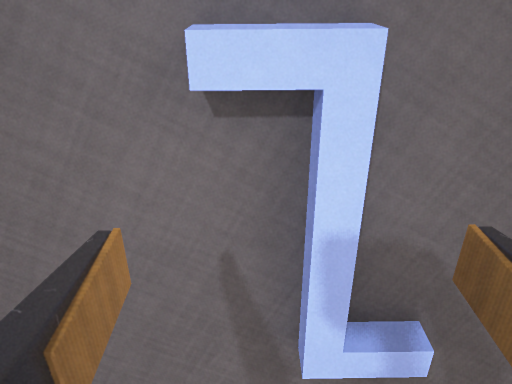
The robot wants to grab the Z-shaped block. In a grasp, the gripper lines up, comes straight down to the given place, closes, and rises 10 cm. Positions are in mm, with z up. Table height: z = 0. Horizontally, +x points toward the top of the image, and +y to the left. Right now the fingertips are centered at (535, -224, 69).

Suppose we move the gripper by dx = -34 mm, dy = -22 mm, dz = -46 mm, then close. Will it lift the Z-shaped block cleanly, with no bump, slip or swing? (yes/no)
no

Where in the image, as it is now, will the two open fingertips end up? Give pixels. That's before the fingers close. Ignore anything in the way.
(228, 255) and (438, 252)
